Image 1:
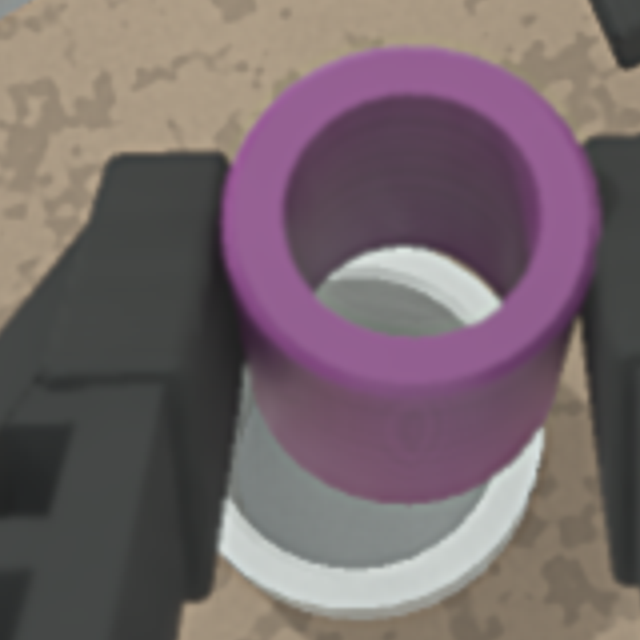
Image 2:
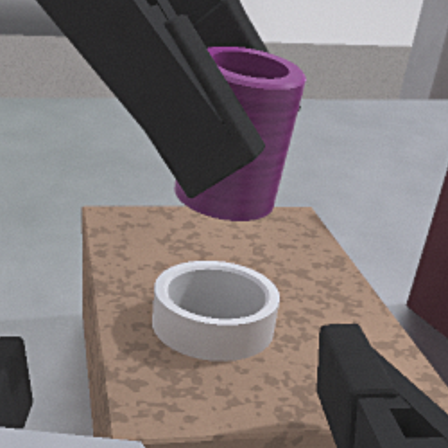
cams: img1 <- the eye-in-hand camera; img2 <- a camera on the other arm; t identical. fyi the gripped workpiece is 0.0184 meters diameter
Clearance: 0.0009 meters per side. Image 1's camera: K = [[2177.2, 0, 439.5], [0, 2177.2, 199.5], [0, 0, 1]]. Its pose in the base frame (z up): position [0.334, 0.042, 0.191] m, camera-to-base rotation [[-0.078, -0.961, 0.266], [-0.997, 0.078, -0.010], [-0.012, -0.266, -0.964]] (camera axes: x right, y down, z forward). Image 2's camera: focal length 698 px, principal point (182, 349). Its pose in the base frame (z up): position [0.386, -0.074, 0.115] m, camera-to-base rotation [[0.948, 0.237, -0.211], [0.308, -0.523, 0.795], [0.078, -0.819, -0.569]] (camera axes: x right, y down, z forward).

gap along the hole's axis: 21.9 mm
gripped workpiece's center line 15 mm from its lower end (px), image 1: (409, 267)
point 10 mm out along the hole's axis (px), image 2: (222, 246)
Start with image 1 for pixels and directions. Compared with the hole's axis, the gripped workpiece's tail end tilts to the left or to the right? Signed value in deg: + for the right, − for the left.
2
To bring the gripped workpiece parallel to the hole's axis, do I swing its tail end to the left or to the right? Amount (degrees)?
2 deg left
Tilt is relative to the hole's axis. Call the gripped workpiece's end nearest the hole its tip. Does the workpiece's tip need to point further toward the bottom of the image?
No
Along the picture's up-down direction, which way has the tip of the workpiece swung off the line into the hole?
Downward
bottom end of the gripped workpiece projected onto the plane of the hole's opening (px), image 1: (413, 414)
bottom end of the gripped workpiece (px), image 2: (224, 195)
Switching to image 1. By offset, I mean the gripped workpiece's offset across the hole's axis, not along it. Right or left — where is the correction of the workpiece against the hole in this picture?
Left
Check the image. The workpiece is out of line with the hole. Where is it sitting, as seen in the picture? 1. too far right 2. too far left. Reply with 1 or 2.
1
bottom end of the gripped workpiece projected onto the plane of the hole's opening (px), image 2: (212, 299)
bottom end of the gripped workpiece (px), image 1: (404, 350)
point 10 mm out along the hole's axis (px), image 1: (348, 392)
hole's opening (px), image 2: (217, 290)
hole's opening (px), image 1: (356, 419)
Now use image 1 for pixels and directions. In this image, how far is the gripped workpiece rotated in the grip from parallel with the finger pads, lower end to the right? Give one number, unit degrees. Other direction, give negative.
-3
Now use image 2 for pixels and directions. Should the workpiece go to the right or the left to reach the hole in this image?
The right
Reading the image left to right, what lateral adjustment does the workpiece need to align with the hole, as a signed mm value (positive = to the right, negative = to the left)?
+0.8 mm
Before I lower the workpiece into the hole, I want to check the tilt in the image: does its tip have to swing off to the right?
Yes
